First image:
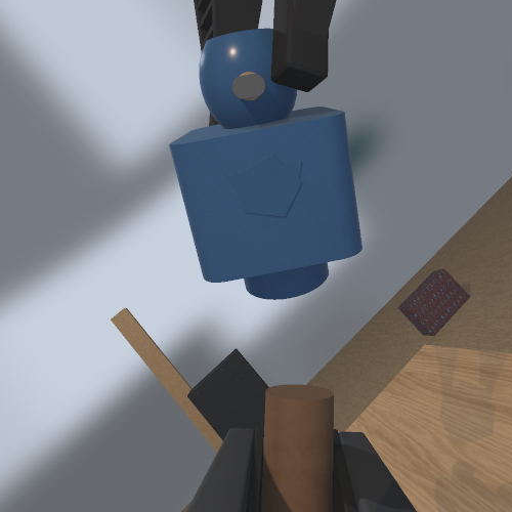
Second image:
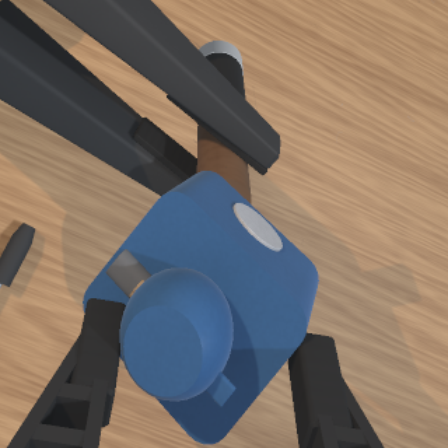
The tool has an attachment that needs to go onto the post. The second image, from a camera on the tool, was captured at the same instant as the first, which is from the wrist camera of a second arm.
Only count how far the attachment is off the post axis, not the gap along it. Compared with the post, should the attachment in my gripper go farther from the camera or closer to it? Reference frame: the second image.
It should go farther from the camera.
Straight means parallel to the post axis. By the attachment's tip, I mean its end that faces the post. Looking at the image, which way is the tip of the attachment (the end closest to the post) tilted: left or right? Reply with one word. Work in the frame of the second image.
right
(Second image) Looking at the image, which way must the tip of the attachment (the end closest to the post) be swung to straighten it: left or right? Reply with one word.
left
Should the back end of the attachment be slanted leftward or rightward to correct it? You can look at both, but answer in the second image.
It should be slanted rightward.
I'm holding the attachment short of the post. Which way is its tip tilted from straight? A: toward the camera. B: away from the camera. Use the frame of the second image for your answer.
B
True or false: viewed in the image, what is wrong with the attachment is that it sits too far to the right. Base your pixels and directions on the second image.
True
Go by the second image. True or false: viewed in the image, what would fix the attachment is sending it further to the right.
False
